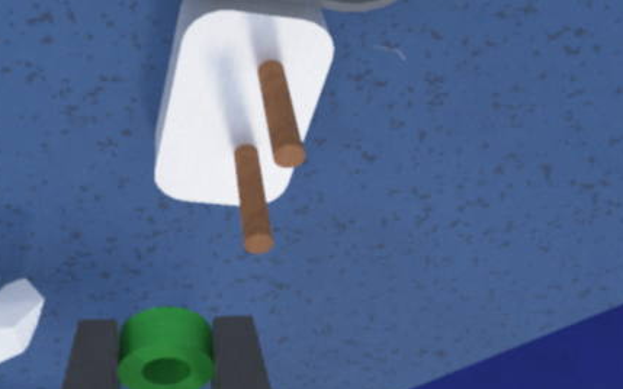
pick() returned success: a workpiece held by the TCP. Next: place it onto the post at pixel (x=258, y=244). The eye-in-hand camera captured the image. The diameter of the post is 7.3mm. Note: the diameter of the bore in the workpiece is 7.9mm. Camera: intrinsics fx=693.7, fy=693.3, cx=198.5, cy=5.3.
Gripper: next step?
Move the workpiece 19.8 mm to the right and 33.1 mm away from the viewer. Then slide it straight on.

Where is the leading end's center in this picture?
(166, 333)

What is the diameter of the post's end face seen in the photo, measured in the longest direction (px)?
30

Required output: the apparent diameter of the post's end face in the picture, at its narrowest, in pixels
19

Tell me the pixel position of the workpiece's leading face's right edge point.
(211, 329)

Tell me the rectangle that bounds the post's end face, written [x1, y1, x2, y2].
[244, 234, 273, 253]

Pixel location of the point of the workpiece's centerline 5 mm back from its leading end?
(166, 362)

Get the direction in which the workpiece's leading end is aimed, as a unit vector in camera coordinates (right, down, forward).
[-0.05, -0.54, 0.84]

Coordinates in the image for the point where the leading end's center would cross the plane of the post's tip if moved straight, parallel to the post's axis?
(165, 153)

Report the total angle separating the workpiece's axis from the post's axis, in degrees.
0
